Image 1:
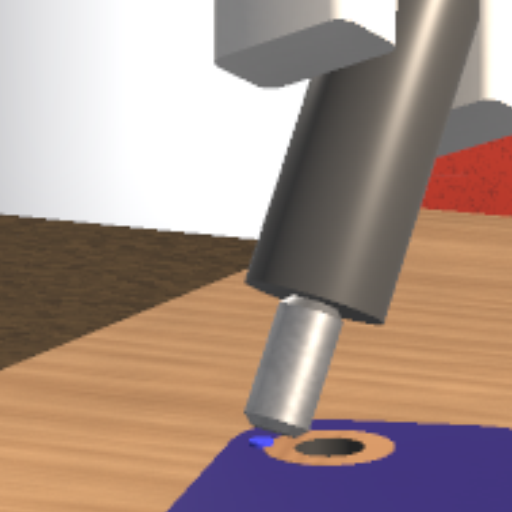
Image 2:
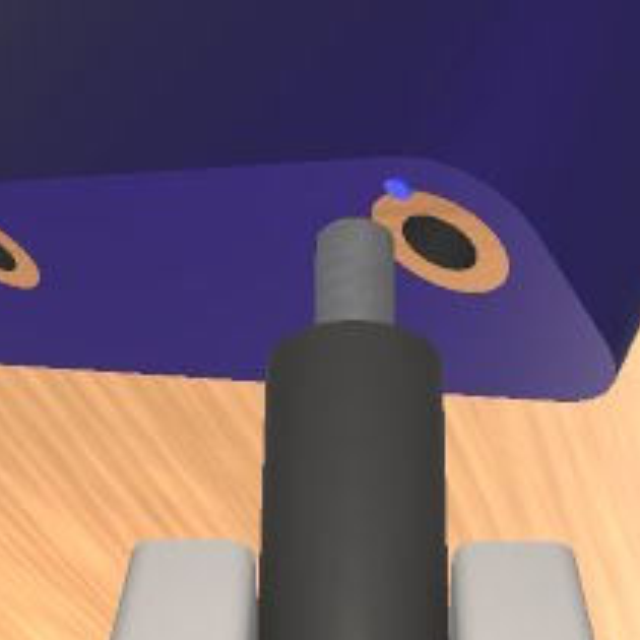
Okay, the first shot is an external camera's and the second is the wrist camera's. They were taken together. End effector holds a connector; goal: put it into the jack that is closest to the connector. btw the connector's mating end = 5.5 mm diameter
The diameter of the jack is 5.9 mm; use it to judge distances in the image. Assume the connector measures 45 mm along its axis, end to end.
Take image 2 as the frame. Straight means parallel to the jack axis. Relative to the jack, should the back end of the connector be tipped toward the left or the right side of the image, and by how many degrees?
Toward the left side, 24 degrees

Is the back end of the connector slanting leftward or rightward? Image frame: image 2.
It slants rightward.

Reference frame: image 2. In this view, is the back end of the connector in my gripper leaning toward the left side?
No

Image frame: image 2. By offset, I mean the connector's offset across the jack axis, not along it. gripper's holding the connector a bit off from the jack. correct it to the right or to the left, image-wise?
to the right

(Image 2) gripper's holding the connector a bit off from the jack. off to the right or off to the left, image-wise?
to the left

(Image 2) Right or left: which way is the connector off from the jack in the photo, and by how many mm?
Left, 5.5 mm

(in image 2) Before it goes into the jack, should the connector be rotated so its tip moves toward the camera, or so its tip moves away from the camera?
It should be rotated so its tip moves toward the camera.
